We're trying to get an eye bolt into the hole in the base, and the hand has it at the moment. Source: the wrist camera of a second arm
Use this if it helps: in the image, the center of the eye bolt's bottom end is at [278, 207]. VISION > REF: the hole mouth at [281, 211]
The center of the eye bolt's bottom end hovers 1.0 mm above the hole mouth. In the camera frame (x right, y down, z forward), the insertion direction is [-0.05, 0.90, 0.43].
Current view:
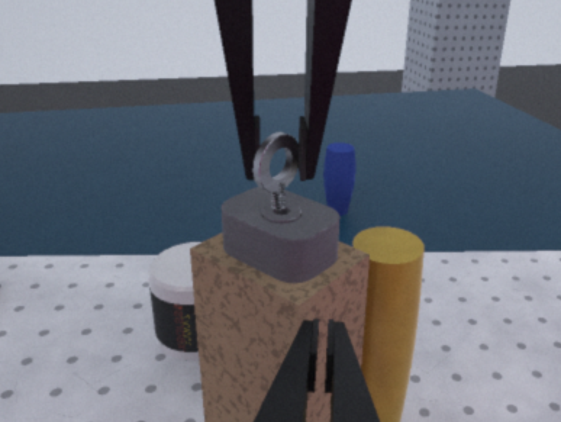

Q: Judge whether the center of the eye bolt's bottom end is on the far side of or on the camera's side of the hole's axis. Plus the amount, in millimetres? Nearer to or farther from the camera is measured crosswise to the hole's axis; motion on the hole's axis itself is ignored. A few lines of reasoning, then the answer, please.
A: Leading end at [278, 207], hole at [281, 211]
Gap along the axis ≈ 1.0 mm
Pushed straight in, it lands at [278, 209]
Its miss has a component of 1.6 px away from the camera
Scale that way ≈ 1.23 px/mm
Offset = 1.6 / 1.23 = 1.3 mm
Answer: 1.3 mm to the far side
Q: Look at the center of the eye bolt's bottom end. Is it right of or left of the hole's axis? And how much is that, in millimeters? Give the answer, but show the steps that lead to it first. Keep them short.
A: Leading end at [278, 207], hole at [281, 211]
Gap along the axis ≈ 1.0 mm
Pushed straight in, it lands at [278, 209]
Its miss has a component of 3.2 px left
Scale that way ≈ 2.67 px/mm
Offset = 3.2 / 2.67 = 1.2 mm
Answer: 1.2 mm left
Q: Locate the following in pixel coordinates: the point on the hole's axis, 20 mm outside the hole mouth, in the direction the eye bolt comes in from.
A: [281, 161]
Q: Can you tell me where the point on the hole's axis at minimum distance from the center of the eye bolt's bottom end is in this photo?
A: [281, 208]
